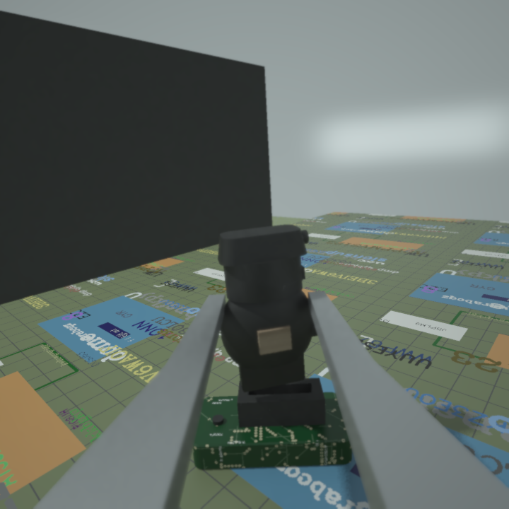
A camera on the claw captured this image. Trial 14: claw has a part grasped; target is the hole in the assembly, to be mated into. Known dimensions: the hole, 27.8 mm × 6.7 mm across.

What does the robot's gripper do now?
Turn the part 13 degrees clockwise, as seen from its rear end. Shift the part 2.8 mm right and 5.7 mm away from the camera. Then push it straight in.

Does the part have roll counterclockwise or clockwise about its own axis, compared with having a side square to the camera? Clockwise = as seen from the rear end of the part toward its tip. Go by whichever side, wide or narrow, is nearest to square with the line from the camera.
counterclockwise

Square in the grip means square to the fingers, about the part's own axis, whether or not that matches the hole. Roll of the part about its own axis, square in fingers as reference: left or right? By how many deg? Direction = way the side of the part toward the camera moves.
13 degrees right
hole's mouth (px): (280, 389)
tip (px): (273, 382)
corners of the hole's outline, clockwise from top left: (248, 385), (311, 383), (313, 392), (247, 395)
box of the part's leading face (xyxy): [242, 373, 303, 392]
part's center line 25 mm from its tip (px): (268, 327)
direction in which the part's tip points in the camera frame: [0.09, 0.96, 0.25]
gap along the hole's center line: 7.1 mm
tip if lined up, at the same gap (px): (279, 374)
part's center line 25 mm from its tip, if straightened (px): (269, 327)
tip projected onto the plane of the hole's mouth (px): (273, 397)
